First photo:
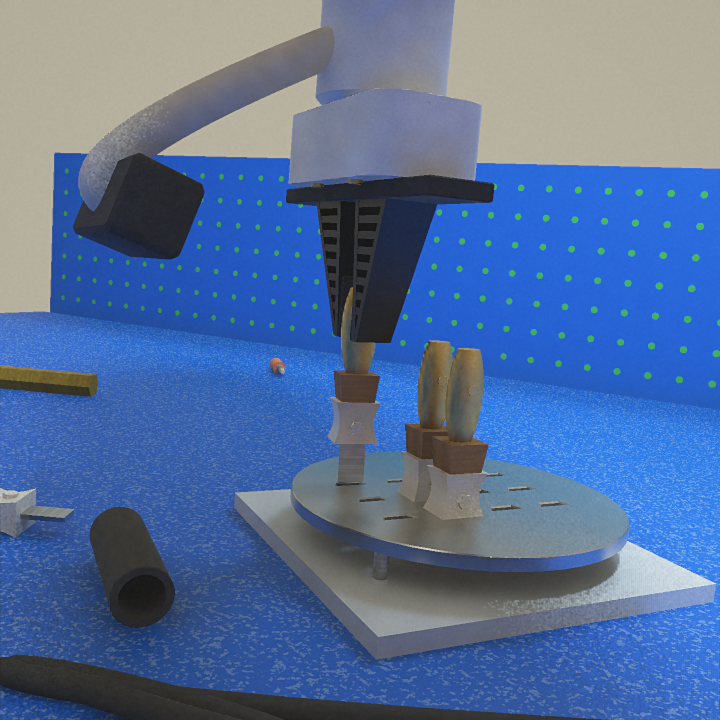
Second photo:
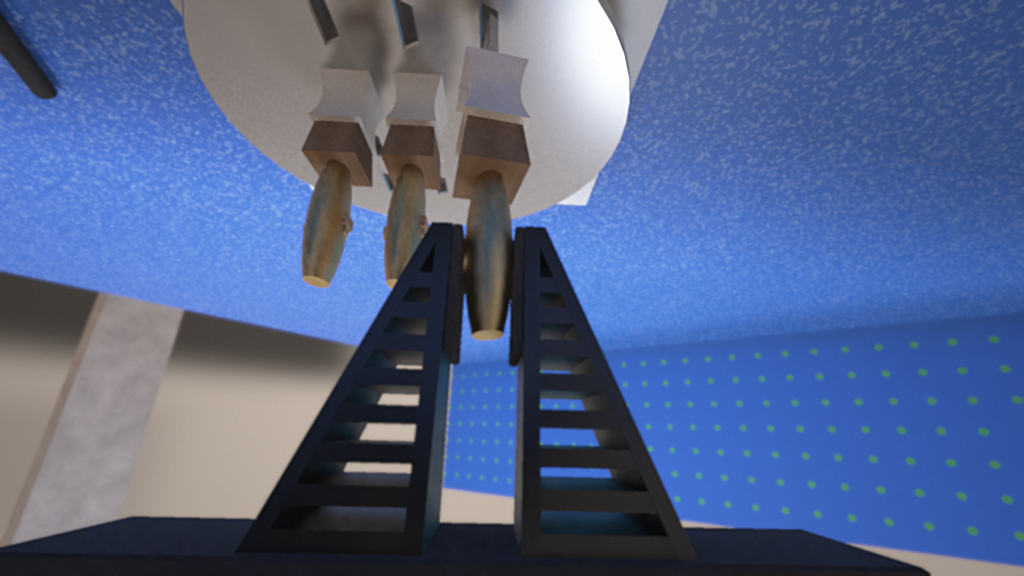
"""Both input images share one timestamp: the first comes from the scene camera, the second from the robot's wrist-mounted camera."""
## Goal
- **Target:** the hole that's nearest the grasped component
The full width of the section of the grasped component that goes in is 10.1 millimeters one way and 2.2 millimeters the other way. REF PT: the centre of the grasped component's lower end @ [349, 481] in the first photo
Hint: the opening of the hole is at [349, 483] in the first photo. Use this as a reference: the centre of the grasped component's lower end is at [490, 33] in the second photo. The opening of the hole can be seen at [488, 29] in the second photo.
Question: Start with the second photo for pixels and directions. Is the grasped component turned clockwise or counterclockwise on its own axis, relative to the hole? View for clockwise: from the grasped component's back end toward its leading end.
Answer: clockwise
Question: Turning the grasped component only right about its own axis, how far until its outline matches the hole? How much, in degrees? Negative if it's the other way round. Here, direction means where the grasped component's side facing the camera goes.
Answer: -12
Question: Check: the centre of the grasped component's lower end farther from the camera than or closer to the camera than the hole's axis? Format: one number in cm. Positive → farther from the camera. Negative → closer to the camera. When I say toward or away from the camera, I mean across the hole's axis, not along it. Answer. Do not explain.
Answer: 0.02
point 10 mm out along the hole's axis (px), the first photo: [351, 457]
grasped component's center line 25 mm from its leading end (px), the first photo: [353, 416]
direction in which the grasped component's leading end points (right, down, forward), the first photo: [-0.06, 0.99, 0.10]
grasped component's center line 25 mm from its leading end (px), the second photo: [489, 116]
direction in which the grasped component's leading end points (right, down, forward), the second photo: [-0.01, -0.94, 0.34]
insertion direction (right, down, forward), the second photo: [0.03, -0.94, 0.34]
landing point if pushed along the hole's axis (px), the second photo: [490, 31]
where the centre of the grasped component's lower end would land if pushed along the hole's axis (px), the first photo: [349, 483]
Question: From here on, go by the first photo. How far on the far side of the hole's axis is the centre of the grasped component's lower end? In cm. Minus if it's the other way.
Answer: 0.05
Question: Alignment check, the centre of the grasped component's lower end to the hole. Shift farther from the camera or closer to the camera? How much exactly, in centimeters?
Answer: 0.05 cm closer
